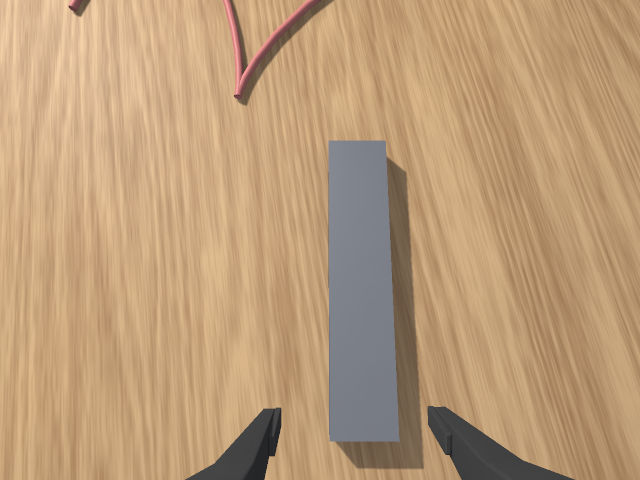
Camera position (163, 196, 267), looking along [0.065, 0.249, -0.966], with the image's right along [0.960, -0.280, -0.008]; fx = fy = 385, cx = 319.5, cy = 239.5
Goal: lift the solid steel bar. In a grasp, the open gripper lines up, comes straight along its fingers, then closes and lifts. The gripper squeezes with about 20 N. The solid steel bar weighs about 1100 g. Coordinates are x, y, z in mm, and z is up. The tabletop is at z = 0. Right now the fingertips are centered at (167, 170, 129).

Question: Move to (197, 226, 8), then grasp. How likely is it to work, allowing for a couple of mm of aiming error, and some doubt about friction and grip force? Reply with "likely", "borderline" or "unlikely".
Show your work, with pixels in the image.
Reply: Open fingertips: (322, 283) and (394, 282)
Their height above the table: 8 mm
Way in: clear.
The fingers overlap it by 11 mm from their tips.
Width at the pads: 40 mm
Once gripped, the pads press on it head-on.
Weight: about 1100 g
Center of mass: (359, 278)
The pads can hold that.
Answer: likely

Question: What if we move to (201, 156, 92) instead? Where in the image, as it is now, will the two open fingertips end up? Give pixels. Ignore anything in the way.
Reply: (379, 410) and (493, 409)

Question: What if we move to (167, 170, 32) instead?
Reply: (299, 385) and (383, 384)

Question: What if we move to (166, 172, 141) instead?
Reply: (273, 419) and (433, 418)
